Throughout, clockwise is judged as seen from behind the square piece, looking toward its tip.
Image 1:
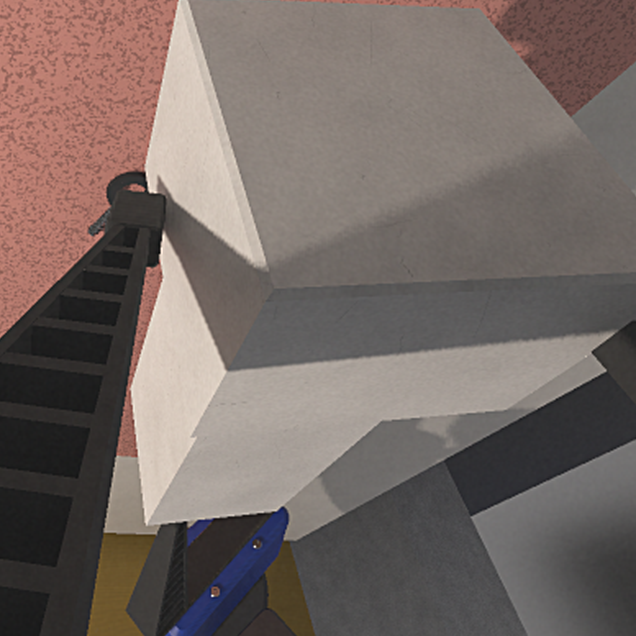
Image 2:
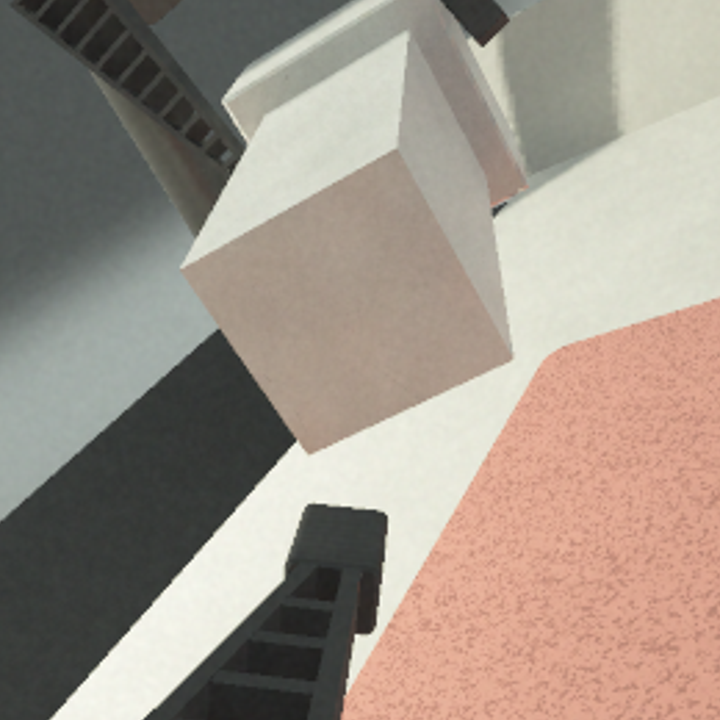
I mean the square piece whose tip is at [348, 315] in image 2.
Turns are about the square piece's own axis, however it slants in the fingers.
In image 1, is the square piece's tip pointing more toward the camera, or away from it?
Away
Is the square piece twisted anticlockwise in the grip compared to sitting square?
Yes
